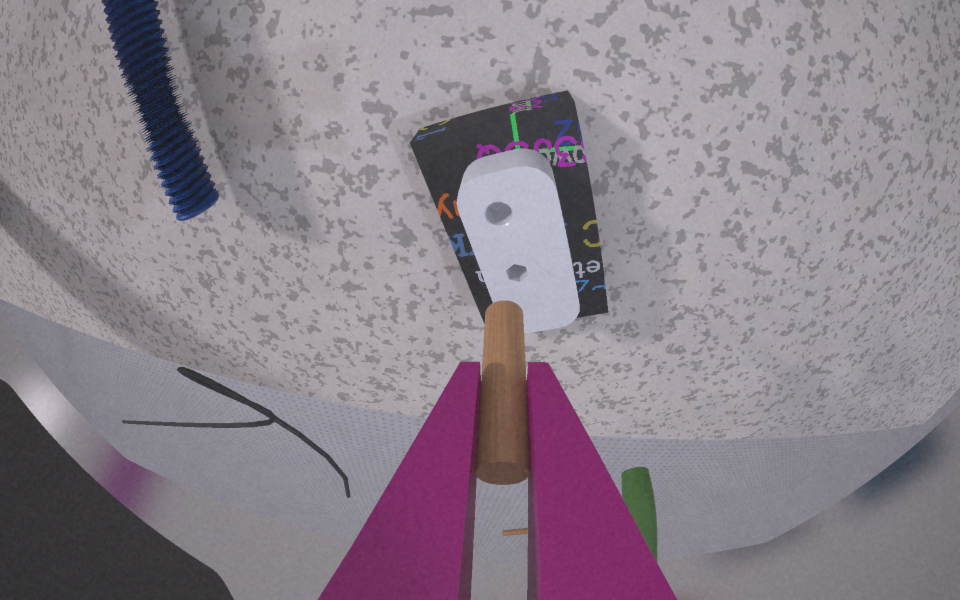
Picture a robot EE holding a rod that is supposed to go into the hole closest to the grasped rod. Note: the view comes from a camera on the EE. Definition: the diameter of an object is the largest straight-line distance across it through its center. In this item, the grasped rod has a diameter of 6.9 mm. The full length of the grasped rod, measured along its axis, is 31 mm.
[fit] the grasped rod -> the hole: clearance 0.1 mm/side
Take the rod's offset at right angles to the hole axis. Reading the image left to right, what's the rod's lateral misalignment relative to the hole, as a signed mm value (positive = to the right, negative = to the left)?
+2.4 mm
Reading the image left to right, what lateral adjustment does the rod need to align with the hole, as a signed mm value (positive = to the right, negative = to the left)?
-2.4 mm
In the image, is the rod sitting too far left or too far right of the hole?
Right
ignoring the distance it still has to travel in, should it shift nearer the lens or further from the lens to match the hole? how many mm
further from the lens, 2.4 mm
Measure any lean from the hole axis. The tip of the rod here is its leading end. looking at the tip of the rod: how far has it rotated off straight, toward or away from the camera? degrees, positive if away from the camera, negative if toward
+3°
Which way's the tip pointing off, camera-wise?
Away from the camera.
